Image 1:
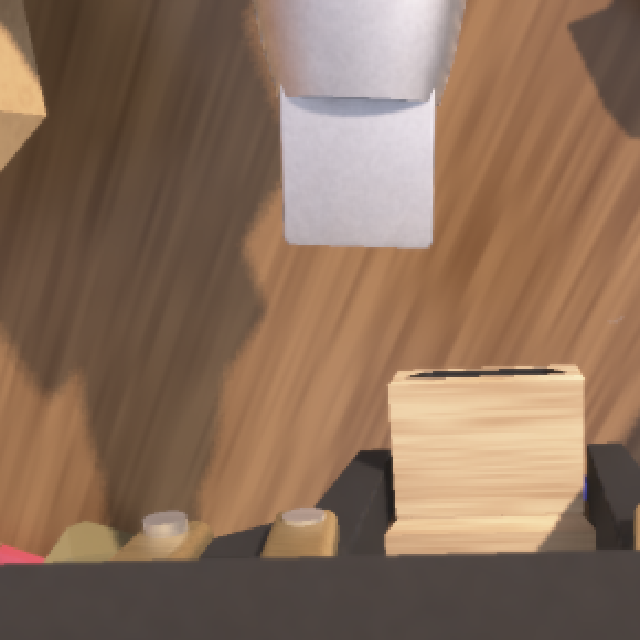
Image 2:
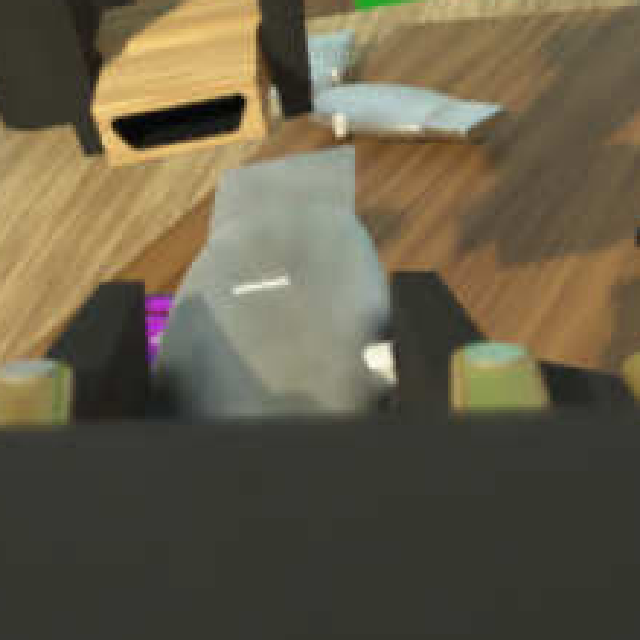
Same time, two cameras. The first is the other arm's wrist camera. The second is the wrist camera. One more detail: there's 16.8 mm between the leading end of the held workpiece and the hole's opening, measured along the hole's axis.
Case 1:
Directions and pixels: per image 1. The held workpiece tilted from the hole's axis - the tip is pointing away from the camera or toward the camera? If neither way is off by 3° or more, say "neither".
neither
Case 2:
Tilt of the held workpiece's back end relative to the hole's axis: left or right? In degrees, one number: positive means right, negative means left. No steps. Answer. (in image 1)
4.0
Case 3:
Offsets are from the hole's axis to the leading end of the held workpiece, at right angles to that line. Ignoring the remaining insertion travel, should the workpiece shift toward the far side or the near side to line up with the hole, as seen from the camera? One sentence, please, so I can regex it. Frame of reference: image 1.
It should shift toward the near side.
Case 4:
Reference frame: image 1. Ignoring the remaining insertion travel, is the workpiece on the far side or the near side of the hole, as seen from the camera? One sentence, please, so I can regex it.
It is on the far side.
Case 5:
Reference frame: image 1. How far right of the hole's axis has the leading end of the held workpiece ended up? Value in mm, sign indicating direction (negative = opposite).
-15.8
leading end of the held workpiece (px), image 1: [359, 246]
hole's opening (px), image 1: [486, 372]
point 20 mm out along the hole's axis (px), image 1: [481, 214]
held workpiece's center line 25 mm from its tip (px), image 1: [359, 32]
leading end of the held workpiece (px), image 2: [290, 169]
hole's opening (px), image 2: [181, 123]
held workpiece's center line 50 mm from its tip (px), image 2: [266, 400]
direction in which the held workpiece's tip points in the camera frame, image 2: [0.07, -0.63, 0.77]
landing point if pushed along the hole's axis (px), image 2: [288, 115]
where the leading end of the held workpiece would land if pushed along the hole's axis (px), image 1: [368, 374]
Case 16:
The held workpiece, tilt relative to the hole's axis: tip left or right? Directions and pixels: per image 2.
right
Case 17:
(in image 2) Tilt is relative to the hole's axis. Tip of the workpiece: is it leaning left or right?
Right.
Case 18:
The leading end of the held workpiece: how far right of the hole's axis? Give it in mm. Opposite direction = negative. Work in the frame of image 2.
16.1
